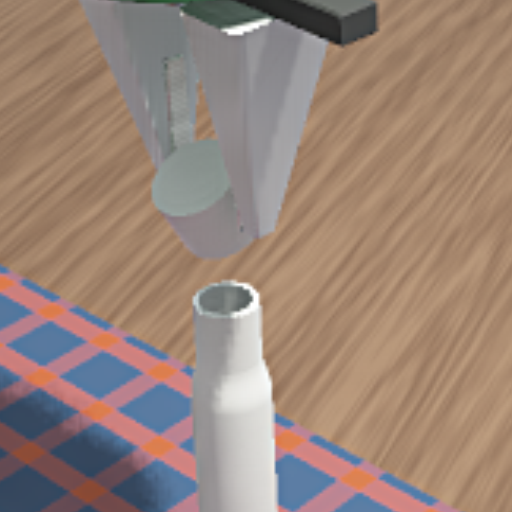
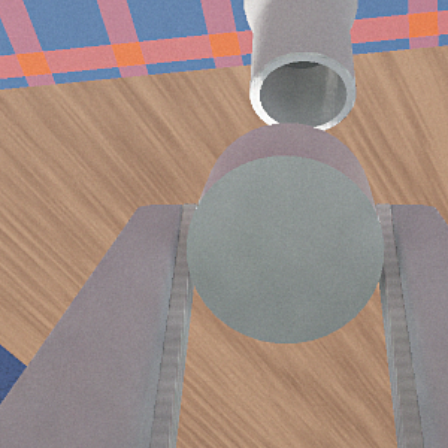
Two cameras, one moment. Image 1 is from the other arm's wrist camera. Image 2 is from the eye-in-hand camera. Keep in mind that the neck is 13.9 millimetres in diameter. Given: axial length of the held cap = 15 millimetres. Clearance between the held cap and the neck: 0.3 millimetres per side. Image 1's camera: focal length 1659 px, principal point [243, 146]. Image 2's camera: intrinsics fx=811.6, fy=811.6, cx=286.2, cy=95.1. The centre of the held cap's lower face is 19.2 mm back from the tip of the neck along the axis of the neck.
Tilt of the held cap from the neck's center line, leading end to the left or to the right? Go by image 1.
right
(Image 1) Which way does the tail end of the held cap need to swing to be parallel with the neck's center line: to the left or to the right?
right
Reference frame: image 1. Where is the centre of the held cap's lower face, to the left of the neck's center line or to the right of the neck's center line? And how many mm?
1 mm right
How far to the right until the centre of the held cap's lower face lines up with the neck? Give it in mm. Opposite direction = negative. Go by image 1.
-1
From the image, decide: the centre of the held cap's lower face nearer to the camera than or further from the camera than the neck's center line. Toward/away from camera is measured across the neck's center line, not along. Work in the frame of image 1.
nearer
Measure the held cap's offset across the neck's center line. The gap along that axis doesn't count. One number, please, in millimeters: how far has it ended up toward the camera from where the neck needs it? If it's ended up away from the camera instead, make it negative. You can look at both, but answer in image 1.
+2 mm
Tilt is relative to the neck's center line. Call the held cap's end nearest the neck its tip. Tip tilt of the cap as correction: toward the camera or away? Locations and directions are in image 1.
As correction, the tip should be tilted 20° toward the camera.
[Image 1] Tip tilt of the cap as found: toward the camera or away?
As found, the tip is tilted 20° away from the camera.
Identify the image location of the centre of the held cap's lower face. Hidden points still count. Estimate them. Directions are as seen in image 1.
[226, 221]
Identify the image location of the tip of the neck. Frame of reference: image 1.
[225, 299]
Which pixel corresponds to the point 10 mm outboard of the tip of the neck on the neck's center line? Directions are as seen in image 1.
[223, 257]
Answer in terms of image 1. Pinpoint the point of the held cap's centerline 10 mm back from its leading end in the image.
[204, 191]
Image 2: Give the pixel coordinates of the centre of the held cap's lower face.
[287, 203]
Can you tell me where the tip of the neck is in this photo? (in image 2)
[303, 96]
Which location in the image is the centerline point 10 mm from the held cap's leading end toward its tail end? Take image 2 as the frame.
[286, 234]
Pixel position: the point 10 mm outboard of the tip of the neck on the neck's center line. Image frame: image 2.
[304, 148]
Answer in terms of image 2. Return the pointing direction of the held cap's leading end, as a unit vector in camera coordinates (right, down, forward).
[0.02, -0.18, 0.98]
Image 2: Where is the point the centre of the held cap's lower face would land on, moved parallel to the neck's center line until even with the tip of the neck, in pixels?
[287, 93]
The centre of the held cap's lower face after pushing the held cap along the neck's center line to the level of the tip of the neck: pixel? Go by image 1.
[230, 303]
